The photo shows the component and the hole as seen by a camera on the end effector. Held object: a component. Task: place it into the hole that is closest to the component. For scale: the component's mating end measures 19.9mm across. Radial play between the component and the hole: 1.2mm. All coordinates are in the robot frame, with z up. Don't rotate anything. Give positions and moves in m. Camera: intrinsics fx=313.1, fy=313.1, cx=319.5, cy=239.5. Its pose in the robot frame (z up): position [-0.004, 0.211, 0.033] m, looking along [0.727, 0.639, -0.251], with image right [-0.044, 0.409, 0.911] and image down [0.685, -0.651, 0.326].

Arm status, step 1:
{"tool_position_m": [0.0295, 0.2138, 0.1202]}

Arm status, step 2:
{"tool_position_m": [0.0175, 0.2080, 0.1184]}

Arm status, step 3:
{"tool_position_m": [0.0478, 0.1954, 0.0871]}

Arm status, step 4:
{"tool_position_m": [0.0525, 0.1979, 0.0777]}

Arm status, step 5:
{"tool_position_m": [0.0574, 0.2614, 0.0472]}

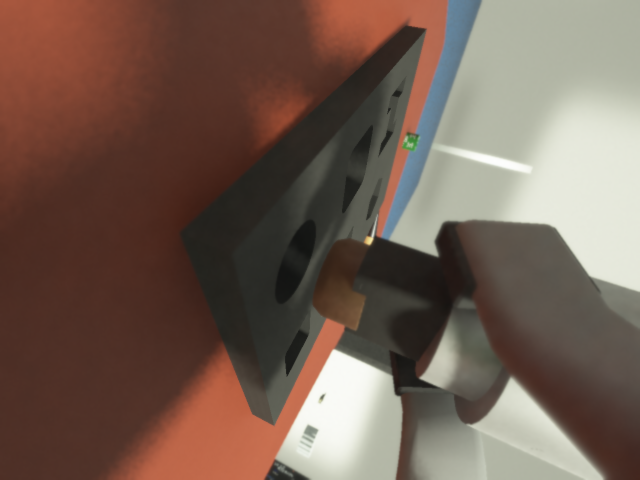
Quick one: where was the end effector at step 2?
[0.0175, 0.2080, 0.1184]
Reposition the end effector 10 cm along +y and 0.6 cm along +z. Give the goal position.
[0.0574, 0.3614, 0.0532]
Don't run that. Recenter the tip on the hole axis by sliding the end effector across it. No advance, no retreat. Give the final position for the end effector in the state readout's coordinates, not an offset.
[0.0575, 0.2614, 0.0472]
